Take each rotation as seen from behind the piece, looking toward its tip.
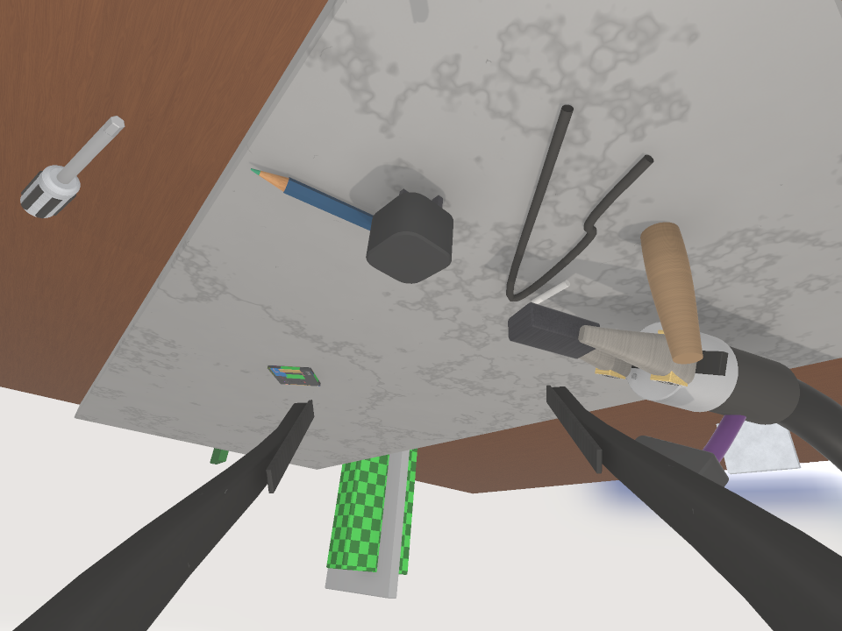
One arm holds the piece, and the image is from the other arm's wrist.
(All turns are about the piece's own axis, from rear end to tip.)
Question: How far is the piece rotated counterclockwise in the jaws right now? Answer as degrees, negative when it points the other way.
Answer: -24
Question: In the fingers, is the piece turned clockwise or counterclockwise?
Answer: Clockwise
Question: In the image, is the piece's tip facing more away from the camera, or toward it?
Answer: Toward
